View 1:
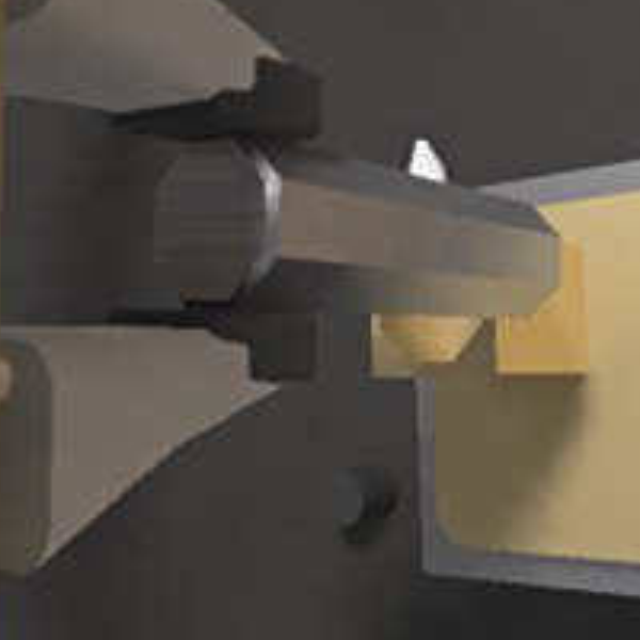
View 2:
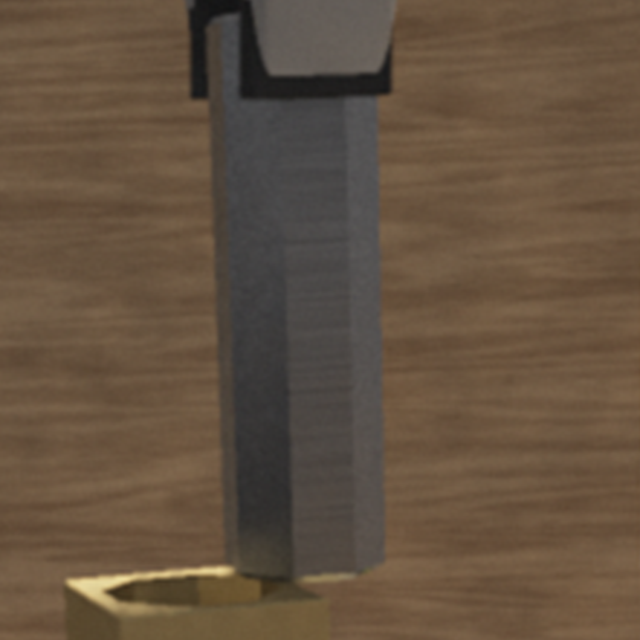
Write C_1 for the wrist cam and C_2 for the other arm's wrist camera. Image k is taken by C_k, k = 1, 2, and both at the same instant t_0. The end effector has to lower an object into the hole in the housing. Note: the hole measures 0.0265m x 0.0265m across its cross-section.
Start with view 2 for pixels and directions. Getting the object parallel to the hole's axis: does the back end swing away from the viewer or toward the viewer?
Away
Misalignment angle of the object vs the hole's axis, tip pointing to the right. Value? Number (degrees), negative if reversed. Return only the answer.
1
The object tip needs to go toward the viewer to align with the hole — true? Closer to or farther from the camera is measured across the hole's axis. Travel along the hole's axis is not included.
Yes
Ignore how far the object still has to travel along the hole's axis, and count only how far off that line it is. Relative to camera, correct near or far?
Near
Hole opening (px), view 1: (428, 302)
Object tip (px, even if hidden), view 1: (511, 262)
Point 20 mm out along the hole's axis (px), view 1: (377, 297)
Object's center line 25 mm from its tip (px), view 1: (448, 253)
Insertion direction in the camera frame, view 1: [0.57, 0.07, 0.82]
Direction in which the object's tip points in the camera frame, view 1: [0.59, 0.04, 0.81]
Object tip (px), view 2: (304, 568)
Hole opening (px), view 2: (191, 589)
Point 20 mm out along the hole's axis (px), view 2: (188, 461)
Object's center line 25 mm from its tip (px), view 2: (300, 413)
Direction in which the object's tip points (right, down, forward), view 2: [0.06, 0.97, 0.22]
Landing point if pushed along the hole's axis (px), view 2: (304, 571)
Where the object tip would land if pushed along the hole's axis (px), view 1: (512, 262)
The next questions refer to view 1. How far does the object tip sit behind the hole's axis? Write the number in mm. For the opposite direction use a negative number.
-19.2
